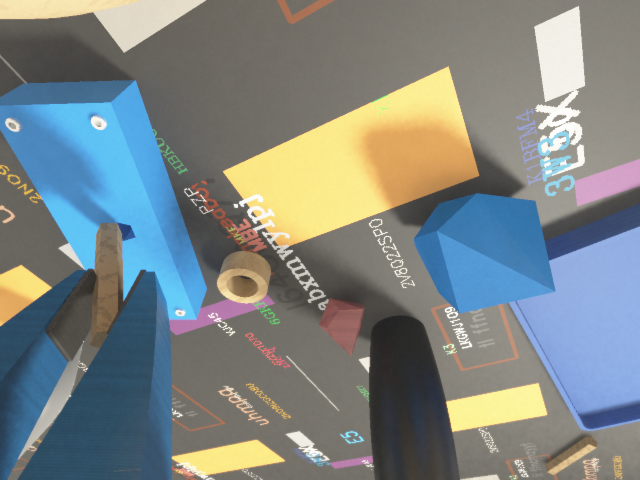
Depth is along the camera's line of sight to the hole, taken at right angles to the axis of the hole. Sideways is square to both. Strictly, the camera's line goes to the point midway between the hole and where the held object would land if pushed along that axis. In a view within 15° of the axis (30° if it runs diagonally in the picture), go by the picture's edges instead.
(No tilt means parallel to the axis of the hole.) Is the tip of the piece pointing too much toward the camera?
No

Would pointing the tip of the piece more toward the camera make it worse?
No

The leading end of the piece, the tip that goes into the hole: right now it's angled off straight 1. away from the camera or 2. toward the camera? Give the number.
1

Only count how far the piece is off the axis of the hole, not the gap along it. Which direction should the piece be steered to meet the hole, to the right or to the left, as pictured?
It should be steered to the right.

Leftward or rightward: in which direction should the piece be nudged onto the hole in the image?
Rightward

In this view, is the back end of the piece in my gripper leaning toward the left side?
No

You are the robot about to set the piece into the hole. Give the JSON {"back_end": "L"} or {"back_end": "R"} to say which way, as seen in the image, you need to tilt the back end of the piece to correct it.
{"back_end": "L"}

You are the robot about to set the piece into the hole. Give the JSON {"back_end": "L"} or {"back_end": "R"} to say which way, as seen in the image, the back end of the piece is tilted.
{"back_end": "R"}
